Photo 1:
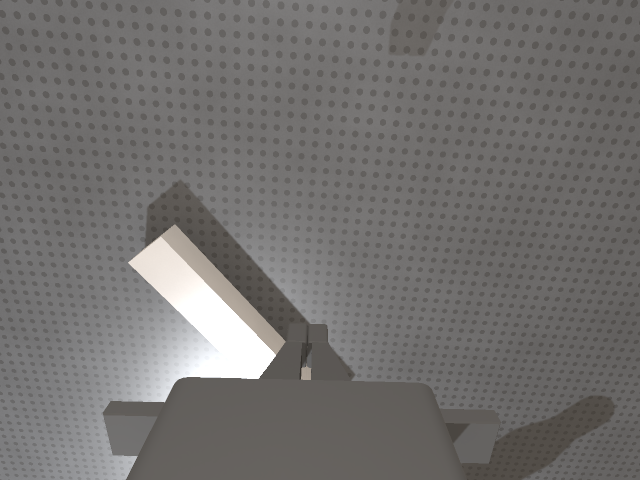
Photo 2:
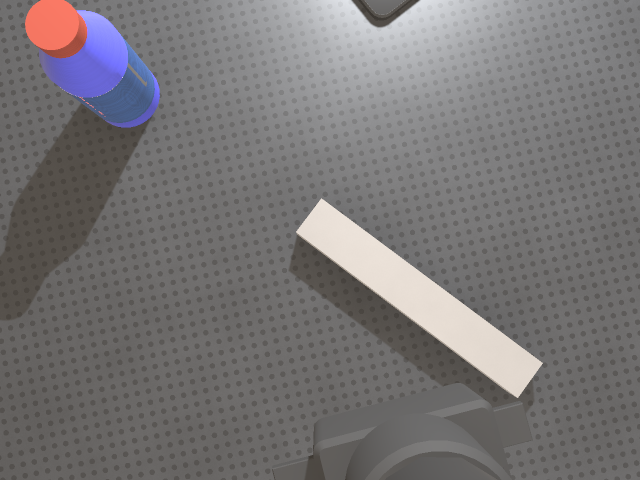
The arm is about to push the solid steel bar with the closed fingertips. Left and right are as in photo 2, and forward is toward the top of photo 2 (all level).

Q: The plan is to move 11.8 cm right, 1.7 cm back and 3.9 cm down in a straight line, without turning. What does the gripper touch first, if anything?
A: Nothing
